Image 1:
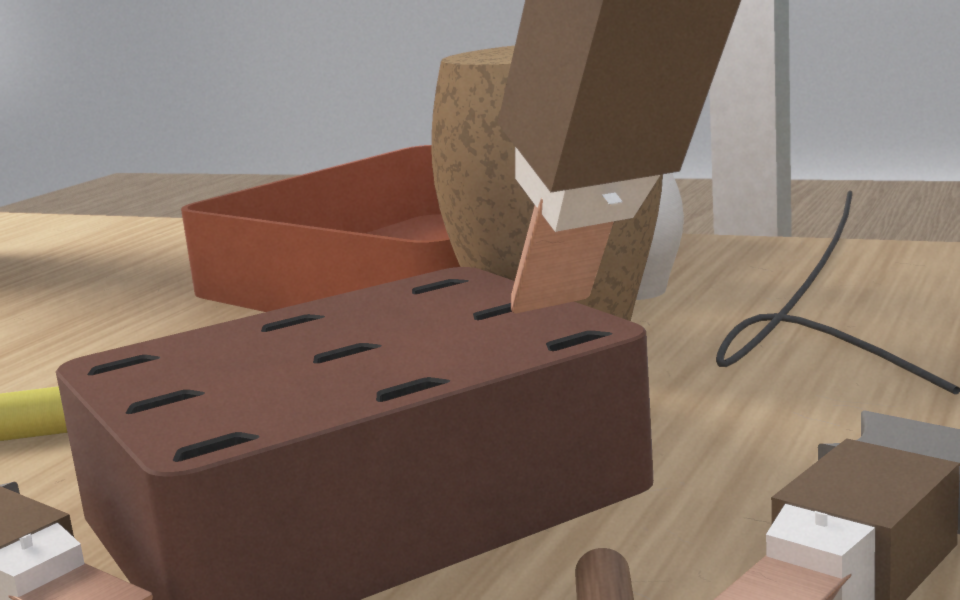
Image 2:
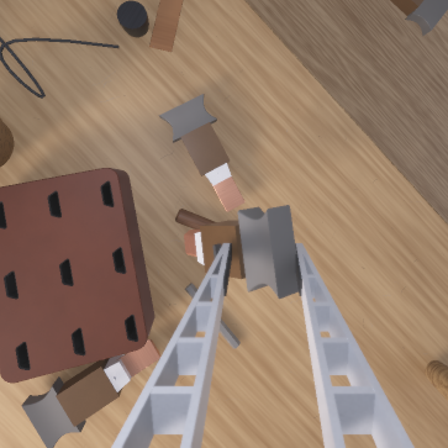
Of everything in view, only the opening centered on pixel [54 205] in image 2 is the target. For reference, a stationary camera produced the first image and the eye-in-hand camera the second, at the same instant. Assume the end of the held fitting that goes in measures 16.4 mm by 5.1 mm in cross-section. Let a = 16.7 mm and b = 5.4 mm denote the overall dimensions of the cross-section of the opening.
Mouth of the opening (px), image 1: (500, 310)
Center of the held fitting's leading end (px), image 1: (545, 297)
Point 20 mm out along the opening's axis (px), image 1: (494, 236)
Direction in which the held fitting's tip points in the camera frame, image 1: [-0.18, 0.73, 0.66]
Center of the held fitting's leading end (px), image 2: (188, 243)
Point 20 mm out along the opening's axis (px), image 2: (42, 206)
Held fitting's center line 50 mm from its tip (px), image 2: (233, 246)
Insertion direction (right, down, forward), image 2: [-0.16, 0.08, 0.98]
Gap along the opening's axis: 29.8 mm
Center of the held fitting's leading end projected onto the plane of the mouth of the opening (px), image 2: (189, 236)
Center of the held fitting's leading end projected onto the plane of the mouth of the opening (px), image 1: (556, 447)
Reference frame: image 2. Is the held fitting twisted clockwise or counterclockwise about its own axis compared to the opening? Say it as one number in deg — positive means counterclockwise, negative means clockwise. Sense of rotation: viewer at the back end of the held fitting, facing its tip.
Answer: -5
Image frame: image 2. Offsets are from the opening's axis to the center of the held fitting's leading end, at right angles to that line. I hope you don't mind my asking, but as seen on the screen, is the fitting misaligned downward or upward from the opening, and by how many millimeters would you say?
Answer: Downward, 22.6 mm
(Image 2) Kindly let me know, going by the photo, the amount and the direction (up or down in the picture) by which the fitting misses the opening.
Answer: Down, 22.6 mm
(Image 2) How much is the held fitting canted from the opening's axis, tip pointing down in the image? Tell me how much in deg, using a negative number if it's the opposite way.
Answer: 5
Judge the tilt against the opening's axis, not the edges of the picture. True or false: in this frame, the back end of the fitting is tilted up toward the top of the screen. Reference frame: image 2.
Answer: True
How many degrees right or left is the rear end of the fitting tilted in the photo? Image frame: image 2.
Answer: 29° right.
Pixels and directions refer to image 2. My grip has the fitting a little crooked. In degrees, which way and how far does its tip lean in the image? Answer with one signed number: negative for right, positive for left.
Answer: 29°
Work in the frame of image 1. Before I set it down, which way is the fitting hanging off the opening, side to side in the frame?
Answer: Right
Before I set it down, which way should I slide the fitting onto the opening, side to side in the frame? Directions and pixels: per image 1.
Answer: Left
